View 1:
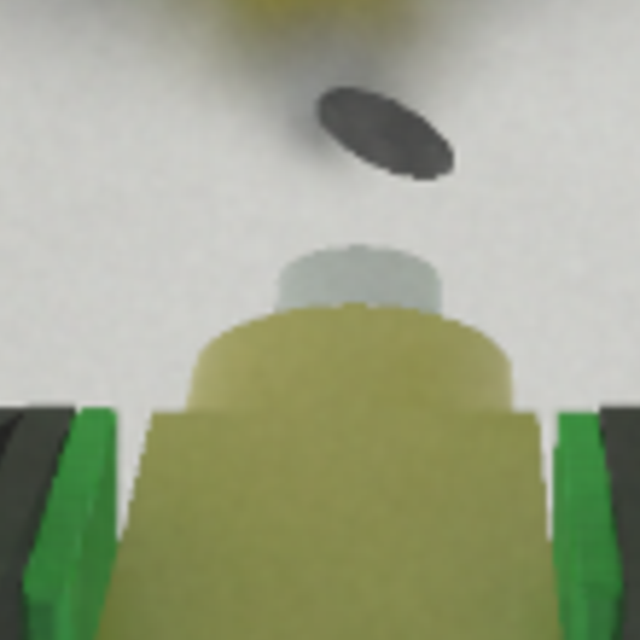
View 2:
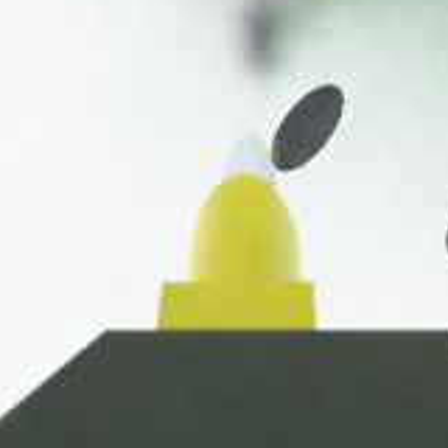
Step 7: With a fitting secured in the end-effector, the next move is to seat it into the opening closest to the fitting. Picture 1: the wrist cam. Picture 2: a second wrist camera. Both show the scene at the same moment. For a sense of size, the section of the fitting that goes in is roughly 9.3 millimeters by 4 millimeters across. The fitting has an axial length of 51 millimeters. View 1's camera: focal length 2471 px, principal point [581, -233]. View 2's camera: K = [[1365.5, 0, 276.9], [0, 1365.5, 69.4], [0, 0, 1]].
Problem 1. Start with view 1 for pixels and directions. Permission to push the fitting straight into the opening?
Not yet. Tilt the fitting's tail end 4 degrees right, pivoting on its leading end. Roll it 30 degrees clockwise, as seen from its tail end. Shift the fitting 2.5 mm right and 4.1 mm closer to the camera. Then push it straight in.
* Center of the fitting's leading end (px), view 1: [359, 276]
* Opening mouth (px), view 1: [385, 134]
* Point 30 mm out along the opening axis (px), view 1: [416, 349]
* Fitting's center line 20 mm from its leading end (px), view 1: [349, 435]
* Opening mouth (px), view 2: [306, 128]
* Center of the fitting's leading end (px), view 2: [248, 184]
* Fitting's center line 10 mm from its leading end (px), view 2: [246, 258]
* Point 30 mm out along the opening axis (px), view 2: [305, 374]
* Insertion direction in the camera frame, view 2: [0.02, -0.49, 0.87]
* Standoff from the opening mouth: 11.3 mm
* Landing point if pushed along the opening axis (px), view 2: [254, 107]
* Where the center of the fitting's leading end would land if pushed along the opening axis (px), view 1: [352, 201]

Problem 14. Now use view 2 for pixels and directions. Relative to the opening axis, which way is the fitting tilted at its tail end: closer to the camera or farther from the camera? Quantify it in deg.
4 degrees closer

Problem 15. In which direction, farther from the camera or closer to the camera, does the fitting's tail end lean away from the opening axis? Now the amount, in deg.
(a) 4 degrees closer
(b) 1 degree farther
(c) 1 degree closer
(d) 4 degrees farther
a
